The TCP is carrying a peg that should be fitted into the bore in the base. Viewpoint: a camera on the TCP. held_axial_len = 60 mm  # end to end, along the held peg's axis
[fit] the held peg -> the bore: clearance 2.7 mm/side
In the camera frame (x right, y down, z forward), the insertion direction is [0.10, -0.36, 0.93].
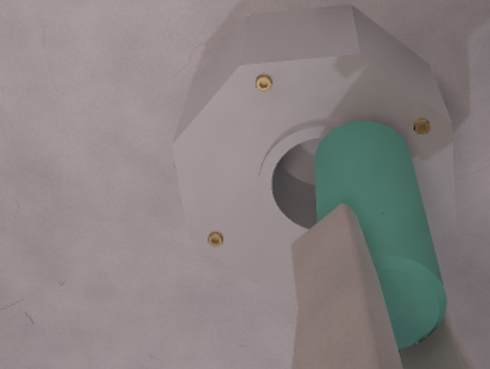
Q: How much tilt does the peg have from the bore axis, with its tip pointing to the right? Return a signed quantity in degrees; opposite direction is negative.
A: 0
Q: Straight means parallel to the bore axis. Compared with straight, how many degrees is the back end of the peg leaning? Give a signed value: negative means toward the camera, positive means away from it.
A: +3°
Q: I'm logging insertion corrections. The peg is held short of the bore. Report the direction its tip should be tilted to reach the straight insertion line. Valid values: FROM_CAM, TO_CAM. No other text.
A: FROM_CAM
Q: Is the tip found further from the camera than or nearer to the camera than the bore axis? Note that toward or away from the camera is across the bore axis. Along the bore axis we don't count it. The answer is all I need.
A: Nearer
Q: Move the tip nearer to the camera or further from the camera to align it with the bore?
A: Further
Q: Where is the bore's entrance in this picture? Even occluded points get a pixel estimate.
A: (326, 186)
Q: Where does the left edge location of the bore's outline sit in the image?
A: (272, 189)
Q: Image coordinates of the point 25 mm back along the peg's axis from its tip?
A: (369, 211)
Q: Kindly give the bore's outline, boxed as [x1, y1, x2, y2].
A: [272, 137, 382, 232]
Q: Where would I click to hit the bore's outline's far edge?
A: (331, 232)
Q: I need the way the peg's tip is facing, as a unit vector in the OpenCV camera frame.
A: [0.09, -0.41, 0.91]
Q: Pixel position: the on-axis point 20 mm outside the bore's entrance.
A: (329, 225)
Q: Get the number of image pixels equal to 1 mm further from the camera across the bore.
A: 2.9
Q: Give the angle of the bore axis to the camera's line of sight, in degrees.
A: 33
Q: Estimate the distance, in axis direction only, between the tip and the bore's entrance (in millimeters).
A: 2
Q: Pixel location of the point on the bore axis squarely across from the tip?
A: (326, 189)
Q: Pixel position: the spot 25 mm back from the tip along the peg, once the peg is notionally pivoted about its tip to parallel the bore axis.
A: (369, 207)
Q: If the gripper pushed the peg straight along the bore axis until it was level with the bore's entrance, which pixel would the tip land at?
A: (361, 154)
